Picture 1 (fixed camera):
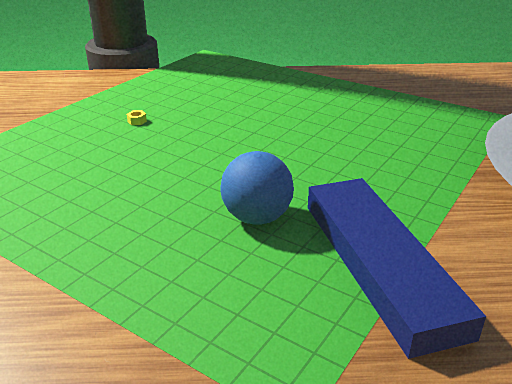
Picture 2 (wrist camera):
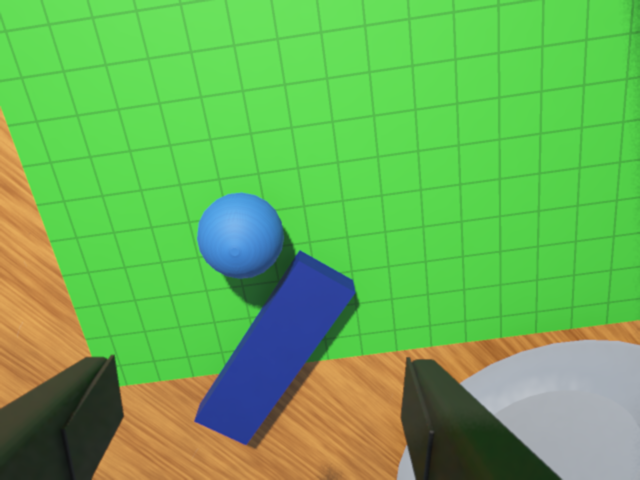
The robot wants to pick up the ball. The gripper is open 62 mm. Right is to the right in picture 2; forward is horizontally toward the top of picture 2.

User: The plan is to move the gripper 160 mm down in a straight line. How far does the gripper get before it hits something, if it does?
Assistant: All the way
